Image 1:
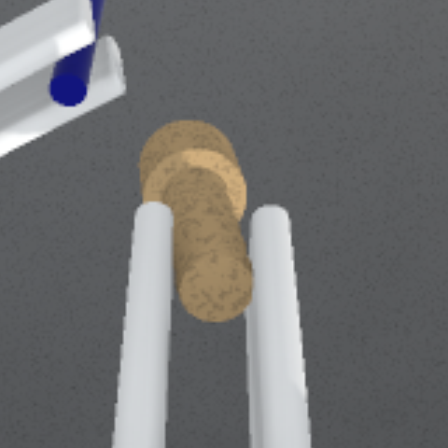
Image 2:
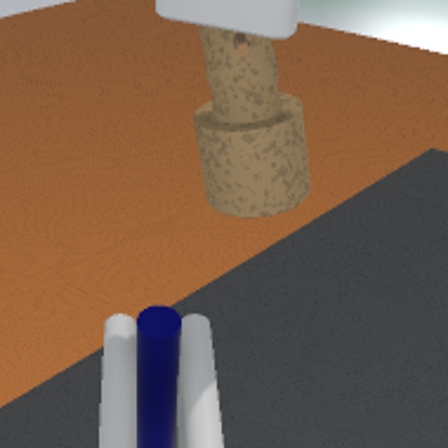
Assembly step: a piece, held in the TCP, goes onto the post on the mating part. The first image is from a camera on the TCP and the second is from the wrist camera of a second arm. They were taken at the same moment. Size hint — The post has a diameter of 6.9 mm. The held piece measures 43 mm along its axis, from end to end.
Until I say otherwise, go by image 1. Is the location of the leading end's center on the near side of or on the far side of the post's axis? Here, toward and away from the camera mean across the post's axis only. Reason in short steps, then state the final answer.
Image 1: leading end at (187, 164), post at (67, 90)
Image 2: leading end at (258, 193), post at (159, 321)
Let g be the gap along the axis, d the offset away from image 1's camera, and s the offset to the right in image 1
s ≈ 22.1 mm
In image 1 it looks 7.9 mm out along the axis: 0.55 g + 0.83 d - 0.1 s = 7.9
In image 2 it looks 20.3 mm out along the axis: 0.69 g - 0.38 d + 0.62 s = 20.3
Solving: g = 11.9 mm, d = 4.3 mm
Answer: far side

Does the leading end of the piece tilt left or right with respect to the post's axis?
left

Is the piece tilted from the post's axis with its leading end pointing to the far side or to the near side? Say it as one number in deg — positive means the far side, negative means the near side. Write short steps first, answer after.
Leading end at (187, 164)
30 mm back along its center line: (206, 243)
If it were straight, that would be at (183, 287)
The difference has a component of 40.9 px to the near side
At about 5.15 px/mm, that's 40.9 / 5.15 = 7.9 mm
Its back end leans asin(7.9 / 30) = 15° that way, so its leading end points to the far side
Answer: 15
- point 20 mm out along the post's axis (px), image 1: (53, 157)
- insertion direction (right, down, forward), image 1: [0.03, -0.62, 0.78]
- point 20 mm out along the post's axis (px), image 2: (161, 218)
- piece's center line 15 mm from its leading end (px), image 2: (246, 104)
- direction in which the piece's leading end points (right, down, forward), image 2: [0.19, 0.82, 0.54]
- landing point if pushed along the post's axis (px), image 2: (251, 250)
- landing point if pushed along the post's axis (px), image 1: (188, 125)

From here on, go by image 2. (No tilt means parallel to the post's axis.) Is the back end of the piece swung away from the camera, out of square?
Yes

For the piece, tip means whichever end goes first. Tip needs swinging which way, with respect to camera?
Away from the camera.
